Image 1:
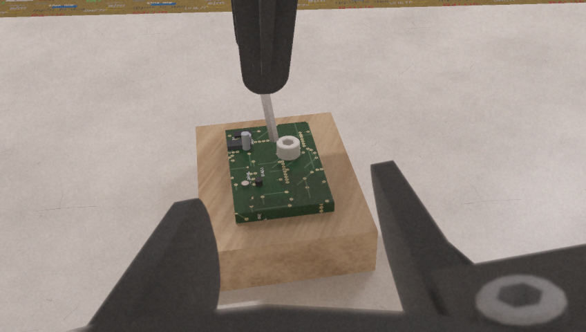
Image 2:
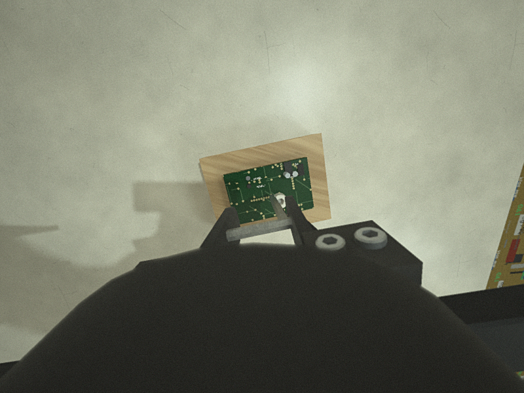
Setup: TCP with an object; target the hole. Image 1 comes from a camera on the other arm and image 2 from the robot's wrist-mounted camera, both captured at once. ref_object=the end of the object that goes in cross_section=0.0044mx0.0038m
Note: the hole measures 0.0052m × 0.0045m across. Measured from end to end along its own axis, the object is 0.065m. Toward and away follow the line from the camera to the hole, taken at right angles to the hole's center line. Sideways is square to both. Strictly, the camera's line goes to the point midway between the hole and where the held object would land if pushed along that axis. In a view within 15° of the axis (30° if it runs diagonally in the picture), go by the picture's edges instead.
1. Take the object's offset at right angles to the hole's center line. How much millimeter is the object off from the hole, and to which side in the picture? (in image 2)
3.7 mm to the left

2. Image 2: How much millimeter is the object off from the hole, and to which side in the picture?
3.7 mm to the left

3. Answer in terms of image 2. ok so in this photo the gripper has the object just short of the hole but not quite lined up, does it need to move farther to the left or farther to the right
farther to the right

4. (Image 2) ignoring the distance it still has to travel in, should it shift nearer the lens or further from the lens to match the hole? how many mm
further from the lens, 7.8 mm

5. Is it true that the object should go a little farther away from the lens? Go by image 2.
Yes

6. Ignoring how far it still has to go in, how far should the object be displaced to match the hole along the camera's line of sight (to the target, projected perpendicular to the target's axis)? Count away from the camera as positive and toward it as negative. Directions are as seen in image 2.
+7.8 mm

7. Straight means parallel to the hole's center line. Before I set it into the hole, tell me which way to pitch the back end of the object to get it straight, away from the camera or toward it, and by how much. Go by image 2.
Away from the camera by 7°
